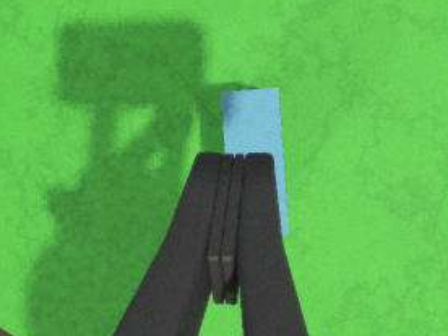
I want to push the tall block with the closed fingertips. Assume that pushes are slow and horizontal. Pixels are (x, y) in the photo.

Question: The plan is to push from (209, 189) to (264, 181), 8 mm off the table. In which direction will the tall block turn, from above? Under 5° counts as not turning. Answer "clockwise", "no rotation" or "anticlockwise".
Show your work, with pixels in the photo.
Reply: In the photo, it goes mostly right.
The center of mass is at (260, 152). Projected to the push's height, it's at (263, 145).
The push's line passes below the center of mass.
Pushing right, below the center of mass, turns it counterclockwise.
Answer: anticlockwise
